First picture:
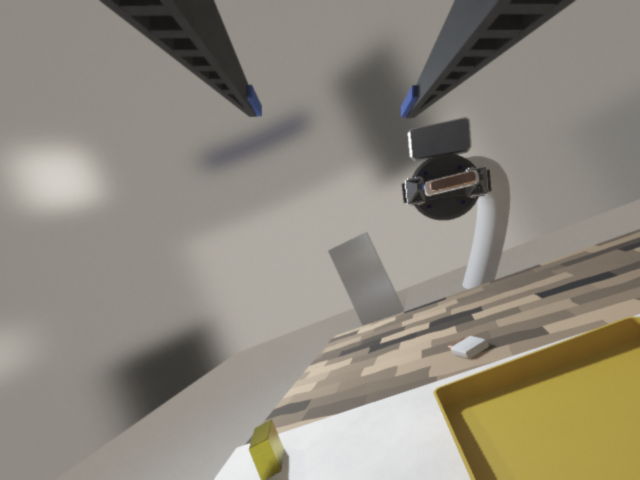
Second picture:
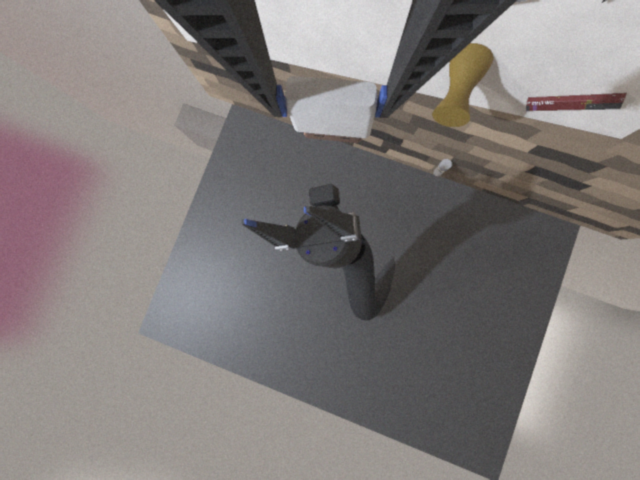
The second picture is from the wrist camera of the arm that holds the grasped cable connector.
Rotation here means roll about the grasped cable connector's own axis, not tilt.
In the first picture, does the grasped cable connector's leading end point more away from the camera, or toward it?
toward

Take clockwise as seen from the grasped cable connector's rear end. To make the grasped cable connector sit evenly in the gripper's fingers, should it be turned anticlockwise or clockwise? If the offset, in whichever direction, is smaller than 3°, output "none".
anticlockwise

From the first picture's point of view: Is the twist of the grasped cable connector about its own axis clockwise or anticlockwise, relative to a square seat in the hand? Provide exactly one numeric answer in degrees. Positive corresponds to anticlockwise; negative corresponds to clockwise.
+6
